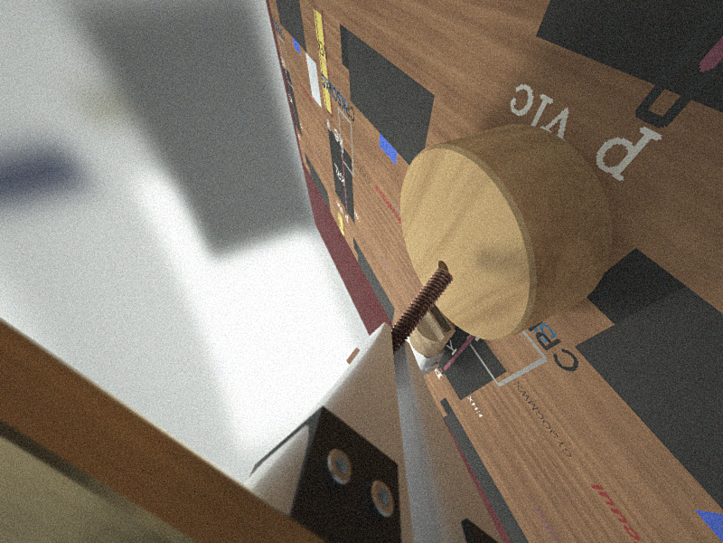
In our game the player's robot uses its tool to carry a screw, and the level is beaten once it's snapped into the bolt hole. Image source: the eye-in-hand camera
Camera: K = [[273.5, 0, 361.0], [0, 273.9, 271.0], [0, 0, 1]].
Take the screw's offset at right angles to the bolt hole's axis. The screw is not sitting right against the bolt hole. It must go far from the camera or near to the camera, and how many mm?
Far from the camera, by 16.5 mm.
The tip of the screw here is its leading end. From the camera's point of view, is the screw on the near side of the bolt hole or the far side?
The near side.
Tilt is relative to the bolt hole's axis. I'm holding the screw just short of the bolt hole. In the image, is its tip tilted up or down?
Up
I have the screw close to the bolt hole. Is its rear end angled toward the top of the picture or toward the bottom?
Bottom
